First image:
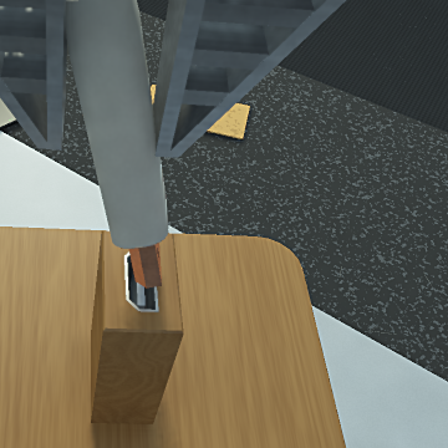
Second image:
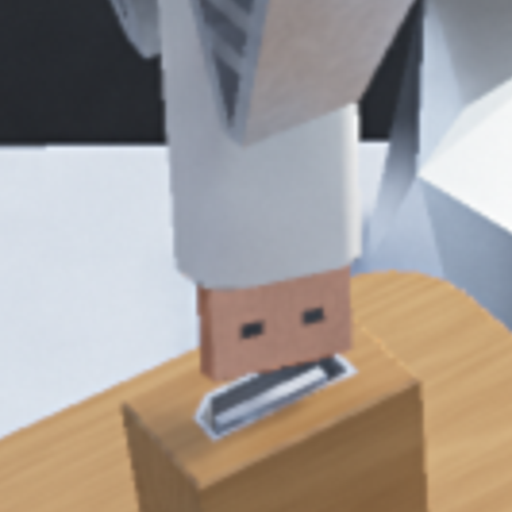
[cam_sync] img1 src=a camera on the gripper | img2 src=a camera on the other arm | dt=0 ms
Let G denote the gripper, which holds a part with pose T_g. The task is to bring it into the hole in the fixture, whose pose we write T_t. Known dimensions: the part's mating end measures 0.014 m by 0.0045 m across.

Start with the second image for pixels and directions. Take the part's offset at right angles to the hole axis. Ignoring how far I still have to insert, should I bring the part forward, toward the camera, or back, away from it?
I should bring it back.
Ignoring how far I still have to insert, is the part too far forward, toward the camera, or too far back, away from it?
It's too far forward.
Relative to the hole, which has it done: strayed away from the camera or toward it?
toward
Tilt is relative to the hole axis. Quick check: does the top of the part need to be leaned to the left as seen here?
Yes.
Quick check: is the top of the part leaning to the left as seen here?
No.
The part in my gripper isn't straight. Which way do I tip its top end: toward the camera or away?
Toward the camera.
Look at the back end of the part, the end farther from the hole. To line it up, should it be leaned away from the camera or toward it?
Toward it
